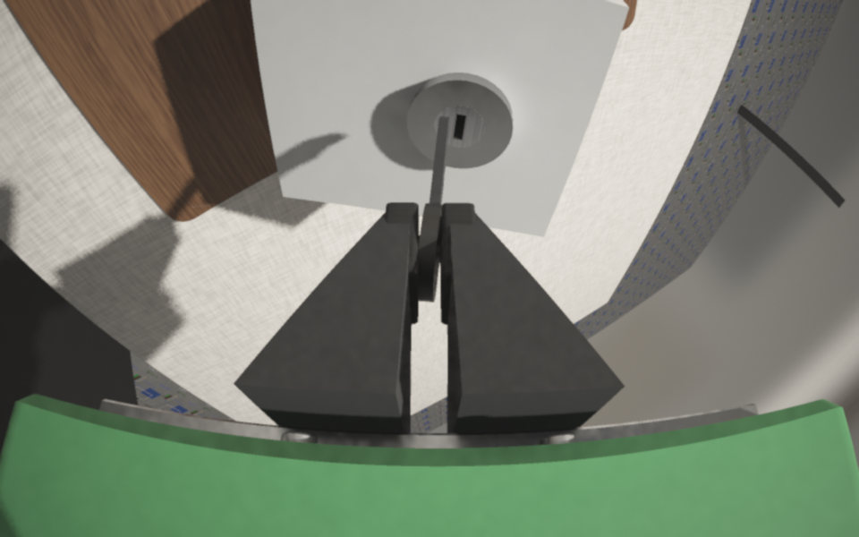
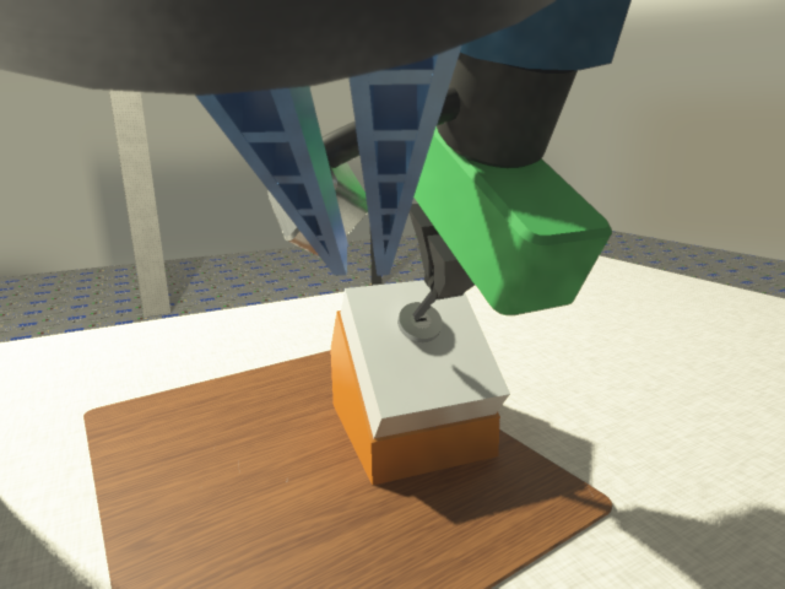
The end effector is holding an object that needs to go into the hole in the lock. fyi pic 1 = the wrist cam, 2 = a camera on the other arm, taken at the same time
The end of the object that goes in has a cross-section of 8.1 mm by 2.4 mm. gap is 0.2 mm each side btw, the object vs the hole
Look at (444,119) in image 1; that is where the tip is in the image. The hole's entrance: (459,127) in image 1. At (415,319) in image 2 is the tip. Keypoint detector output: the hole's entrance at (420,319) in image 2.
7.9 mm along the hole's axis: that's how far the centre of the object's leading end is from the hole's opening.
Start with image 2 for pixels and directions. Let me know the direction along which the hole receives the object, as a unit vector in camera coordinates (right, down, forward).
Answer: [-0.19, 0.62, 0.76]
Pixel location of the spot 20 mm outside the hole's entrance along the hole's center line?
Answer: (427,301)
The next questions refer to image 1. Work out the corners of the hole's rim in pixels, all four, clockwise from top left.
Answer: (456,113), (466,115), (462,140), (452,138)
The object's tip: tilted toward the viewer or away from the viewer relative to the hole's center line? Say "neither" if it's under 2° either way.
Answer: toward
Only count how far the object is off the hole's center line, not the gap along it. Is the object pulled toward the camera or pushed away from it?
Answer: pulled
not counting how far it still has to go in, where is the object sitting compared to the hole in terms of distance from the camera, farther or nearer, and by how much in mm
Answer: nearer, 6.6 mm
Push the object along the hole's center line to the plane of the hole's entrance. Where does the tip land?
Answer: (448,104)
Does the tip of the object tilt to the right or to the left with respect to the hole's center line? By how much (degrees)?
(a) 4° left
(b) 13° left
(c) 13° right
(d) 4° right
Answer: a
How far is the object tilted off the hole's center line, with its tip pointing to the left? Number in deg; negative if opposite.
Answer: 4
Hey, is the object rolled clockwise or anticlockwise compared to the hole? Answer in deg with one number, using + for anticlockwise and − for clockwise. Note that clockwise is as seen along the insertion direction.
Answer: 5
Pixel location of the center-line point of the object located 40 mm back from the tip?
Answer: (428,267)
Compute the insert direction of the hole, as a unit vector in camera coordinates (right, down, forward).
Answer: [0.14, -0.78, 0.61]
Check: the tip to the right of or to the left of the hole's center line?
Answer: left
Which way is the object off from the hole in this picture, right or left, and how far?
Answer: Left, 4.2 mm
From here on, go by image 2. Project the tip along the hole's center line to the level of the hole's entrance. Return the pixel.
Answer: (413,326)
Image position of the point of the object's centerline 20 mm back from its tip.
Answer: (431,298)
